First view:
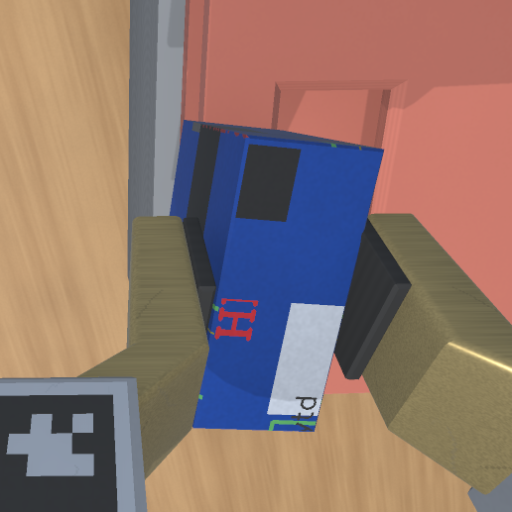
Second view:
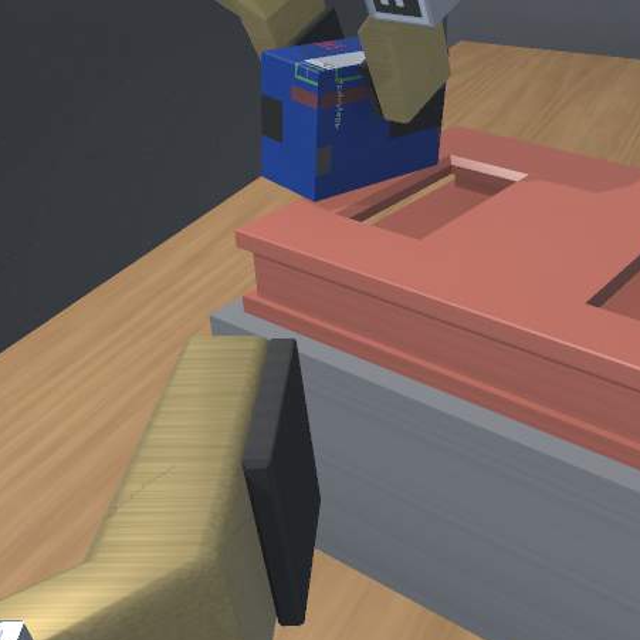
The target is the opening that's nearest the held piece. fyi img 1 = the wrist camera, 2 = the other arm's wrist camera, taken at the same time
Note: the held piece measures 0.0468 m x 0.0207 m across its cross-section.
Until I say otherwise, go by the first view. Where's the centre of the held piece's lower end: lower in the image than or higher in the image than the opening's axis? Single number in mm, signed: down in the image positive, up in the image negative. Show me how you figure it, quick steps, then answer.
Leading end at [213, 236], opening at [325, 208]
Gap along the axis ≈ 2.2 mm
Pushed straight in, it lands at [210, 232]
Its miss has a component of 23.8 px down in the image
Scale that way ≈ 4.44 px/mm
Offset = 23.8 / 4.44 = 5.4 mm
So: 5.4

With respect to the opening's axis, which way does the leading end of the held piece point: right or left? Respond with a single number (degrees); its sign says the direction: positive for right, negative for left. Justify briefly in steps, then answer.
Leading end at [213, 236]
30 mm back along its center line: [276, 290]
If it were straight, that would be at [262, 300]
The difference has a component of 12.7 px right
At about 6.34 px/mm, that's 12.7 / 6.34 = 2.0 mm
Its tail end leans asin(2.0 / 30) = 4° that way, so its leading end points left
So: -4

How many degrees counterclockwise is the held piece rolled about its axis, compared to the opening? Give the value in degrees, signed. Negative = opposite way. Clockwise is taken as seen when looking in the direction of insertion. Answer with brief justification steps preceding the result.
Across its leading end, its midline runs from [196, 334] to [232, 127]
Matched to the opening, that would run from [208, 334] to [218, 126]
So it's rolled about 7° clockwise
So: -7

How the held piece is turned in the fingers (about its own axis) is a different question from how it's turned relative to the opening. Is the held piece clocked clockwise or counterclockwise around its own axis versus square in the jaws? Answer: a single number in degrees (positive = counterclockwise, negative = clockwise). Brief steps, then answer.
Across its leading end, its midline runs from [196, 334] to [232, 127]
Square in the fingers, that would run from [208, 334] to [219, 126]
So it's rolled about 7° clockwise
So: -7

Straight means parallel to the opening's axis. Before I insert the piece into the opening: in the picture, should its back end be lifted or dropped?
Dropped

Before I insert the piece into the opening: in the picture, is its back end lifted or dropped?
Lifted
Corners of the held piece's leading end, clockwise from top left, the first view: [184, 121], [279, 131], [238, 337], [153, 332]
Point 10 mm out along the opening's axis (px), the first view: [348, 222]
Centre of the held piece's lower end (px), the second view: [353, 171]
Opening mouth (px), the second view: [436, 193]
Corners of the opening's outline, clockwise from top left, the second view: [345, 213], [451, 158], [519, 175], [417, 235]
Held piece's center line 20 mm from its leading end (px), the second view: [357, 99]
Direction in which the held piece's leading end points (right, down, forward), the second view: [-0.10, 0.85, 0.52]
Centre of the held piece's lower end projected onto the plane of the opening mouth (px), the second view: [353, 178]
